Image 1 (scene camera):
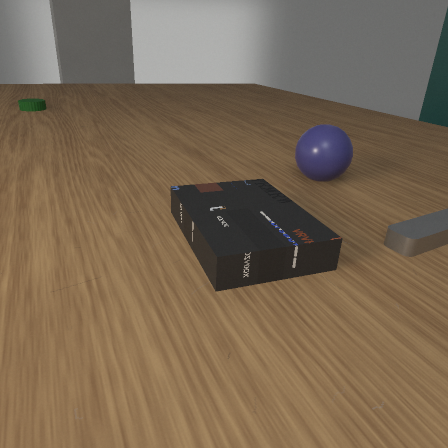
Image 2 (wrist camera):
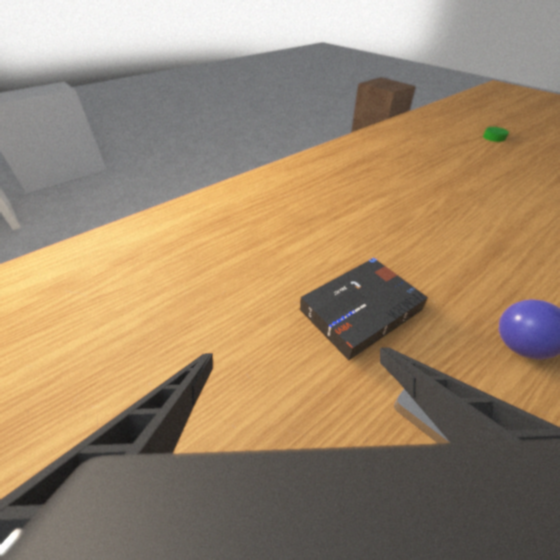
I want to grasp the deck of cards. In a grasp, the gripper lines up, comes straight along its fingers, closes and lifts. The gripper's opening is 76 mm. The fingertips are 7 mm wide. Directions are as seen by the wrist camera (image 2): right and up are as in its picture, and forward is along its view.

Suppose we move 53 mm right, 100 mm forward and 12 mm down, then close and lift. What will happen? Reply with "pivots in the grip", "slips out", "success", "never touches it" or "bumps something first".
slips out
